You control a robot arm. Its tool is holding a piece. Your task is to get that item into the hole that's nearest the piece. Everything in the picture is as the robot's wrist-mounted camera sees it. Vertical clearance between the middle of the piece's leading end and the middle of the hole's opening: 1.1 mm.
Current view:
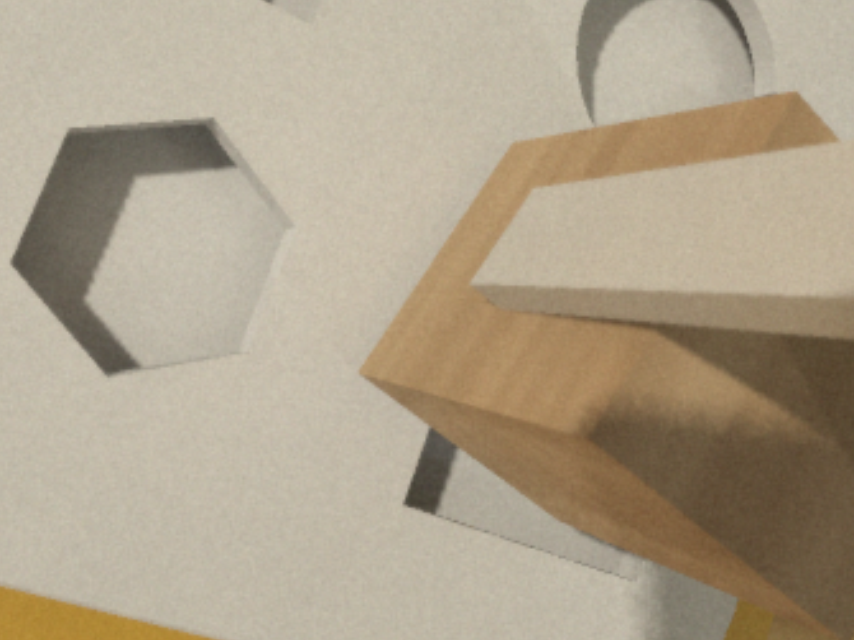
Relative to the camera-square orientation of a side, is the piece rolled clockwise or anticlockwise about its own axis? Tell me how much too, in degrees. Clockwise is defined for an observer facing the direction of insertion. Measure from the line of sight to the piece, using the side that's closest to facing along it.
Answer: Clockwise, 27.8°
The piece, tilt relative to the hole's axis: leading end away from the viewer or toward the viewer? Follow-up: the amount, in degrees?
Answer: Toward, 1.4°
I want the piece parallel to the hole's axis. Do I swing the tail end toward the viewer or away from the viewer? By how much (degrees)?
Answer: Toward, 1.4°
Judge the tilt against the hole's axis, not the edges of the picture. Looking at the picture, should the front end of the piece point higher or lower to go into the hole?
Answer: lower
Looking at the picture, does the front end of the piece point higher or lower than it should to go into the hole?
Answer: higher
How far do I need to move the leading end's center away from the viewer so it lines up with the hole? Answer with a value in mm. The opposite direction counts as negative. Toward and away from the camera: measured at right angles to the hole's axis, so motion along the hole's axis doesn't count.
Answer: +5.7
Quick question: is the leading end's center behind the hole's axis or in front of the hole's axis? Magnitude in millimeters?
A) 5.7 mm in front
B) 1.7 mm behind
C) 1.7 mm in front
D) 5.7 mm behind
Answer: A
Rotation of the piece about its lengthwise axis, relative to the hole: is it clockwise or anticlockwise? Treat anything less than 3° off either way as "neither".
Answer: Clockwise
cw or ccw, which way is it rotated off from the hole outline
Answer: cw
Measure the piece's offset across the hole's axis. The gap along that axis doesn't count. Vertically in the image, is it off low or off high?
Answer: High
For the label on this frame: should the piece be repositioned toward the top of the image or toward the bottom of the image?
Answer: Bottom
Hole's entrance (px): (570, 409)
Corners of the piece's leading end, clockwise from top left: (512, 142), (686, 303), (558, 520), (357, 372)
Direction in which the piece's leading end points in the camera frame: [-0.46, -0.03, 0.89]
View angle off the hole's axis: 32.3°
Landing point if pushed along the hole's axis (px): (530, 334)
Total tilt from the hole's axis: 2.8°
